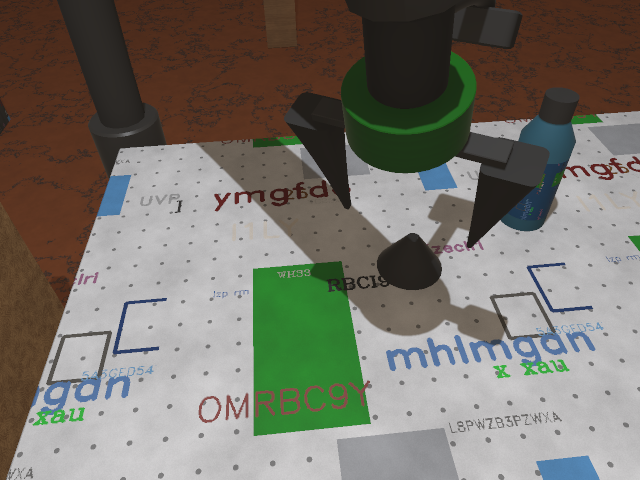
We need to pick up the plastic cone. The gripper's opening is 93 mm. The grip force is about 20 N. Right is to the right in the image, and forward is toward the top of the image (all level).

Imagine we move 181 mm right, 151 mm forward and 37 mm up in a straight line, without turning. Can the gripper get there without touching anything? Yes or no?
Yes
